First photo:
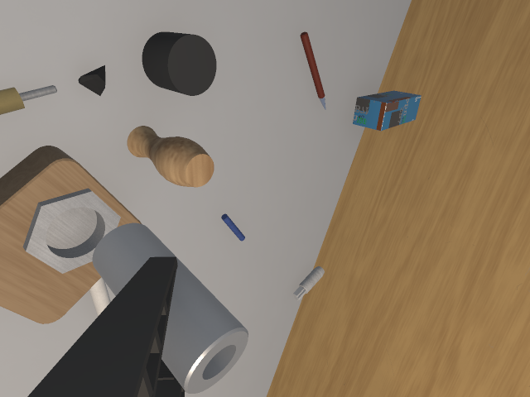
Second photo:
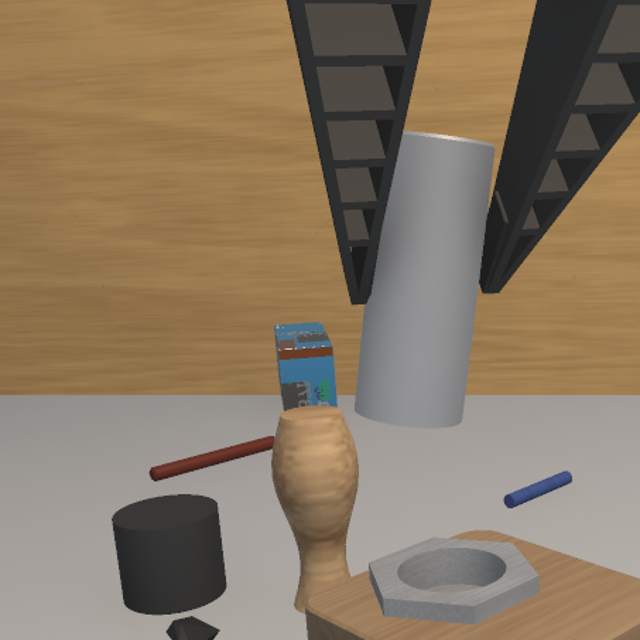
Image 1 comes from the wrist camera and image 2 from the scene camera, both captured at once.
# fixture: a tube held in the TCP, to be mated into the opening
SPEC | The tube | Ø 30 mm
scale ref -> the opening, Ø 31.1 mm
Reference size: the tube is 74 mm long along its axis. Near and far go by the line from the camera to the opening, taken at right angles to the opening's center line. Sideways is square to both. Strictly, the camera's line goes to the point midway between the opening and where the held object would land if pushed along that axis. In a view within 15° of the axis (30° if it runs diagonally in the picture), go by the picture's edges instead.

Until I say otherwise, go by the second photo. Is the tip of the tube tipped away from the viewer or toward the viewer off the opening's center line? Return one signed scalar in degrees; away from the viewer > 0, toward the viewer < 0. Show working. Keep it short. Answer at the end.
If it were straight, the tube would be seen about 75° from end-on
It's seen about 77° from end-on
Its rear end leans 77 - 75 = 2° away from the viewer, so its tip points toward the viewer
Answer: -2

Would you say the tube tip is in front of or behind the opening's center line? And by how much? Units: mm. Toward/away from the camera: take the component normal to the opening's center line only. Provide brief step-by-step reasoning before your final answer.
The second photo: tip at (408, 414), opening at (451, 568)
The first photo: tip at (124, 249), opening at (77, 233)
Let g be the gap along the axis, d the offset away from the second photo's camera, and s the offset to the right in the second photo
s ≈ -9.9 mm
In the second photo it looks 42.9 mm out along the axis: 0.92 g + 0.4 d + 0.01 s = 42.9
In the first photo it looks 10.3 mm across the axis (right is positive): 0.84 d - 0.54 s = 10.3
Solving: g = 44.2 mm, d = 5.9 mm
Answer: Behind, 5.9 mm

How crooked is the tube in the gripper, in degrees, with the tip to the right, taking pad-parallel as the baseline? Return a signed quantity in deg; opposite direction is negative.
-9

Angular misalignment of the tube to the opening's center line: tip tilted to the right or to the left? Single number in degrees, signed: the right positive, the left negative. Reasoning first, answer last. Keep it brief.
Tip at (408, 414)
50 mm back along its center line: (428, 231)
If it were straight, that would be at (398, 231)
The difference has a component of 30.3 px to the right
At about 3.78 px/mm, that's 30.3 / 3.78 = 8.0 mm
Its rear end leans asin(8.0 / 50) = 9° that way, so its tip points to the left
Answer: -9
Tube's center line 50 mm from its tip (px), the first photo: (182, 318)
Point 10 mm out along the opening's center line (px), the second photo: (450, 535)
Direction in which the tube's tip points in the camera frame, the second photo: [-0.12, 0.97, 0.22]
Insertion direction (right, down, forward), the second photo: [0.04, 0.96, 0.27]
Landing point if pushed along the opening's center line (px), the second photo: (417, 562)
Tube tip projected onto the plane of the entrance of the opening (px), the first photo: (88, 215)
